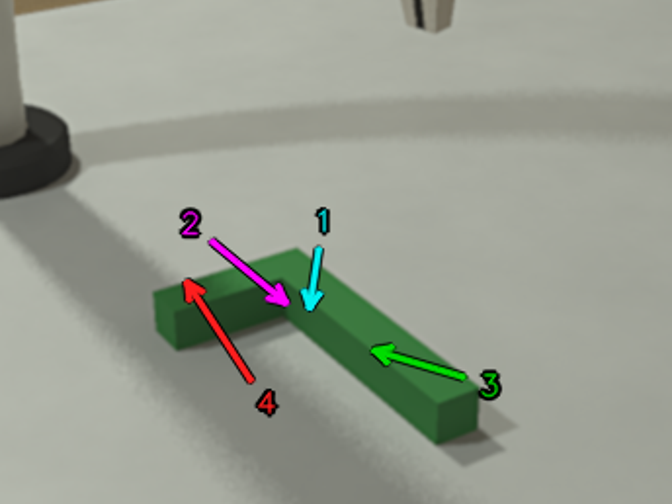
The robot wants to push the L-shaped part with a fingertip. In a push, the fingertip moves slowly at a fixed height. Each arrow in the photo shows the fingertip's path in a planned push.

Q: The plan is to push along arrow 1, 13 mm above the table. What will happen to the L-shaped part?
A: It slides, and turns counterclockwise by about 15° (seen from above).
